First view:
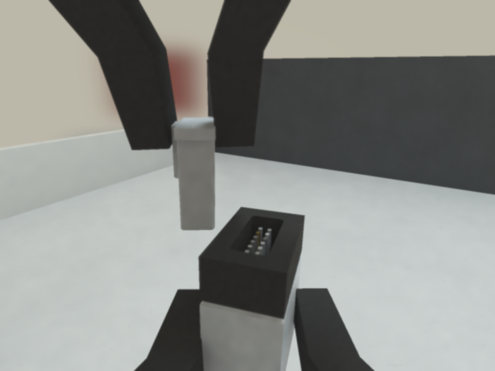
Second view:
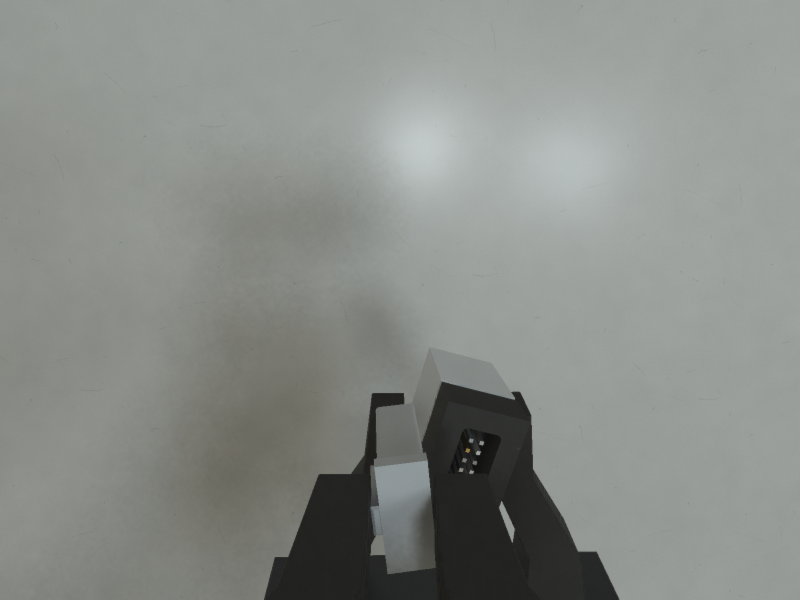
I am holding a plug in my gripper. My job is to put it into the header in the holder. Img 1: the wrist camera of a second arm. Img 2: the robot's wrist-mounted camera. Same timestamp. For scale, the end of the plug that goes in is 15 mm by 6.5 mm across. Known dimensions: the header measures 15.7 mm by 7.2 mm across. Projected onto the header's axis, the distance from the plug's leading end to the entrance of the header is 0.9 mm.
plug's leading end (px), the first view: (199, 215)
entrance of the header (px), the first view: (259, 232)
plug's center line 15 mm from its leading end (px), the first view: (198, 145)
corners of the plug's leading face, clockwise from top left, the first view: (187, 202), (215, 202), (214, 230), (180, 231)
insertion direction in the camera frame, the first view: [-0.02, 0.95, 0.31]
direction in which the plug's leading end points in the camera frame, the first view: [-0.03, 0.95, 0.31]
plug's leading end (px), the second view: (398, 444)
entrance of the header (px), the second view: (469, 471)
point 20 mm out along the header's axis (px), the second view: (497, 551)
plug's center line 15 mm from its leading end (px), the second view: (404, 497)
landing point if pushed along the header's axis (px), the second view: (398, 442)
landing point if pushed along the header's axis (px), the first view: (199, 218)

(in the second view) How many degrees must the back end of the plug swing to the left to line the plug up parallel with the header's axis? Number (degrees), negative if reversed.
0

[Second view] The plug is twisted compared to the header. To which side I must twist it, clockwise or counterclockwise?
Clockwise

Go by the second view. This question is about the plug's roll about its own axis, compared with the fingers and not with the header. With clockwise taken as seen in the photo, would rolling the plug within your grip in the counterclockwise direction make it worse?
Yes

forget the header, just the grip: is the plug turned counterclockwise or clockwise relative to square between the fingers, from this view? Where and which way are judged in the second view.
counterclockwise

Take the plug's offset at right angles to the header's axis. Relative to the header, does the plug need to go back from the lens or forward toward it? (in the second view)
Back from the lens, 8.7 mm.

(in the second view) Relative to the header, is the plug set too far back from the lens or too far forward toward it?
Too far forward toward the lens, 8.7 mm.
